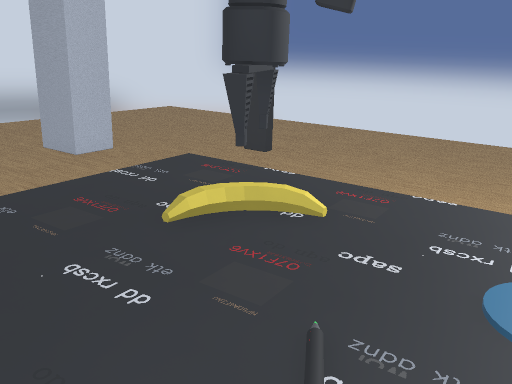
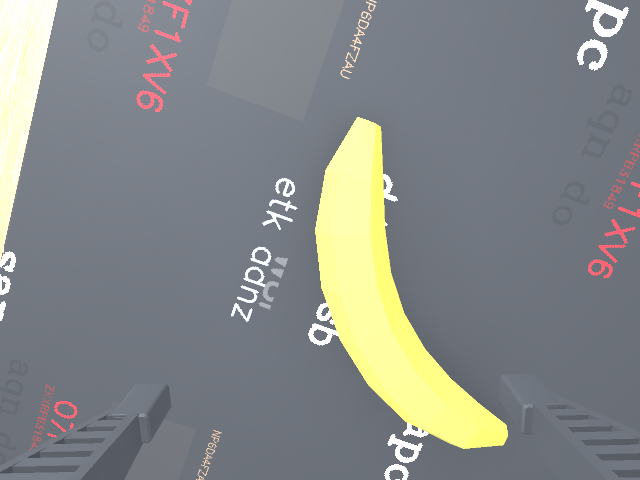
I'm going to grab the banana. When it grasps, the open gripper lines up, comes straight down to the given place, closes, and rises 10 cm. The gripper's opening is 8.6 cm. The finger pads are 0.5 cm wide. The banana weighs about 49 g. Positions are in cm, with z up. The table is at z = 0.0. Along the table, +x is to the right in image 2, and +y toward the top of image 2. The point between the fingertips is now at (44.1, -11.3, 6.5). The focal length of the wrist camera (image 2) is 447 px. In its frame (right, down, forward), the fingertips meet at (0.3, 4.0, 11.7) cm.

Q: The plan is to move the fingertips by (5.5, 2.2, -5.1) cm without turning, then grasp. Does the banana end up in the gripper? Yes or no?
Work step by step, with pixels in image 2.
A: Open fingertips: (366, 264) and (606, 257)
Their height above the table: 1.4 cm
Way in: a finger hits the banana at (364, 280).
Answer: No
